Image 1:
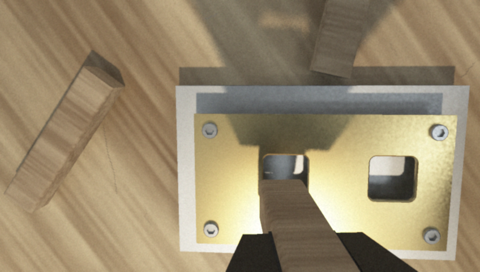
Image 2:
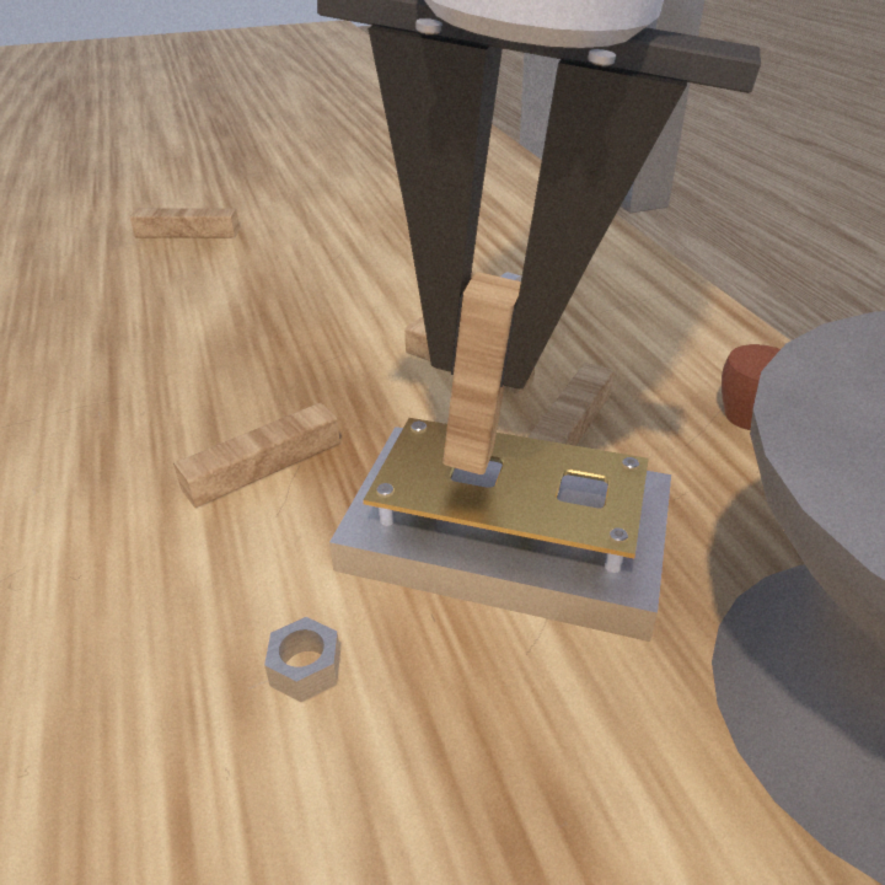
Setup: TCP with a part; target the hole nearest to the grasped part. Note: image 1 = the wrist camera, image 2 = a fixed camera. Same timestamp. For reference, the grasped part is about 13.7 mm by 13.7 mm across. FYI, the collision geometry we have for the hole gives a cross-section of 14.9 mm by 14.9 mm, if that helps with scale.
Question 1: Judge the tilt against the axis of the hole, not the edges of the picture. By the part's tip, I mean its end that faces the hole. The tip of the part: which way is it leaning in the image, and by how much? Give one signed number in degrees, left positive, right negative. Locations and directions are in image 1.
6°

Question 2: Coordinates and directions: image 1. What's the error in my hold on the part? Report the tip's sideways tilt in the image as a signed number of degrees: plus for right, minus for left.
-6°

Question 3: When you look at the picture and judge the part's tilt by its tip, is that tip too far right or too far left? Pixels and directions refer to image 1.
The tip is too far left.

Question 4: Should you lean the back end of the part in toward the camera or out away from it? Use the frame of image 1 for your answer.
toward

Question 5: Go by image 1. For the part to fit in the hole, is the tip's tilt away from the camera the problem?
No

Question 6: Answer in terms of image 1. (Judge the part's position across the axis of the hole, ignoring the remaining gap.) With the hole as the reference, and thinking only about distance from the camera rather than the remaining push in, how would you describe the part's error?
Further from the camera than the target

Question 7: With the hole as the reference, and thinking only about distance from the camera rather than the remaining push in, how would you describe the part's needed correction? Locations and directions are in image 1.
Closer to the camera

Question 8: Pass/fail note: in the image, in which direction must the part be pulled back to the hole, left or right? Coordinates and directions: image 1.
Right

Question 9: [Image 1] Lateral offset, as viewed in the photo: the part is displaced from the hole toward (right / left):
Left
